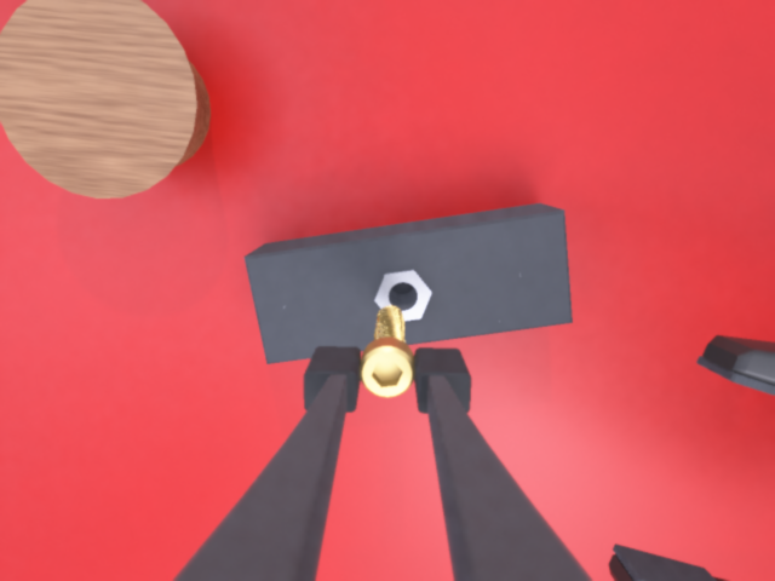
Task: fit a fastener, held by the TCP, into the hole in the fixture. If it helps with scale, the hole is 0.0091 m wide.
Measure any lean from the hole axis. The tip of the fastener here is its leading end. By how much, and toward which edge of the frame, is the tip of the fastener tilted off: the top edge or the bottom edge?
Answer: 3° toward the top edge
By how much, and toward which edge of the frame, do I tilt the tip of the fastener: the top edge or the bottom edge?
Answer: 3° toward the bottom edge
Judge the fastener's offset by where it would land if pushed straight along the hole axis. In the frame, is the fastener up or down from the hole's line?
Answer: It's down from the line in the frame.
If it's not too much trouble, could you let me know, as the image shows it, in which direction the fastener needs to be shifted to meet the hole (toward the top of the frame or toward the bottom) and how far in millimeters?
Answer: Toward the top of the frame, 3.6 mm
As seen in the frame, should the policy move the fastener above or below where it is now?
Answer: Above
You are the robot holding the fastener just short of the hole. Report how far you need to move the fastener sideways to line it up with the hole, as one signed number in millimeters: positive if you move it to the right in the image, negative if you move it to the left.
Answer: +3.7 mm
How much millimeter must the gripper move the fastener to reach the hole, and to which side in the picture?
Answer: 3.7 mm to the right
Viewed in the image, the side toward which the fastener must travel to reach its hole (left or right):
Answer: Right
